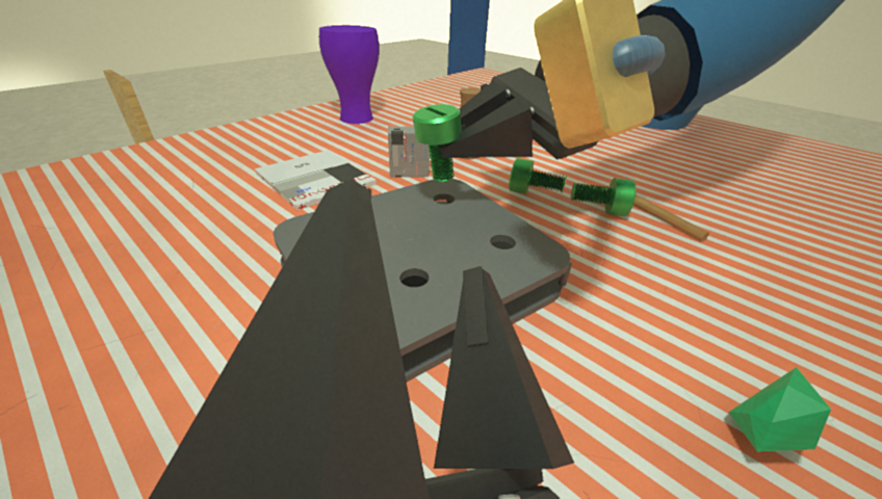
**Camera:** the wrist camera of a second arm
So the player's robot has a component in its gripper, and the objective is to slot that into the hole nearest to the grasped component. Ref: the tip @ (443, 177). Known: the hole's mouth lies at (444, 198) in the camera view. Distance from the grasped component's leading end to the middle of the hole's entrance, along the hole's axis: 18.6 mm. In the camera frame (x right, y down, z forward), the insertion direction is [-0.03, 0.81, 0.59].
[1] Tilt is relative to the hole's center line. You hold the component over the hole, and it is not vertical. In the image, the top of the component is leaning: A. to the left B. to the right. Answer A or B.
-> A

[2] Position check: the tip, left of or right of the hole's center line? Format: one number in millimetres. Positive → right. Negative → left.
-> -1.0
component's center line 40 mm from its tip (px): (436, 121)
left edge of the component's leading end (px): (433, 177)
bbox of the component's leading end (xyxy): [433, 172, 453, 182]
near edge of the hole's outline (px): (443, 204)
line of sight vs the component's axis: 62°
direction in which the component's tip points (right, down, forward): [0.11, 0.78, 0.62]
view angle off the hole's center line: 61°
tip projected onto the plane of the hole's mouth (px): (442, 200)
